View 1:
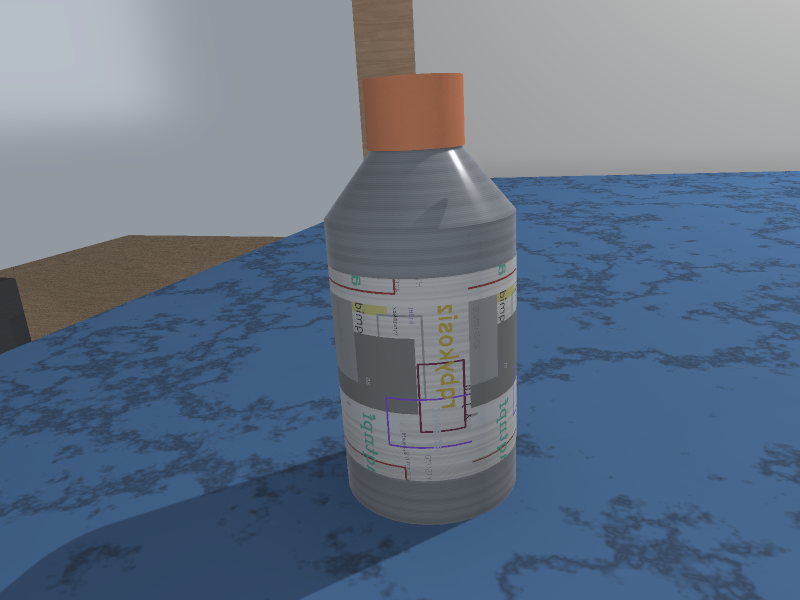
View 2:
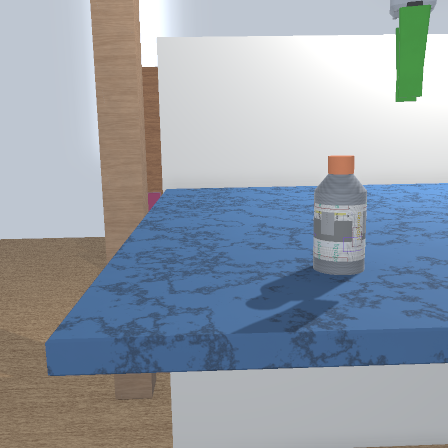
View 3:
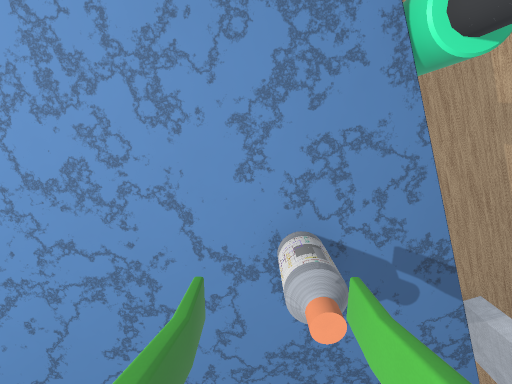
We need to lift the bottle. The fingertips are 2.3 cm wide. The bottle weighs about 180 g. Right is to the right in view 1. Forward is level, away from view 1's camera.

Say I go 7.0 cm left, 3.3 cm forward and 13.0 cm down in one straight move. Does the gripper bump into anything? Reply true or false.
true
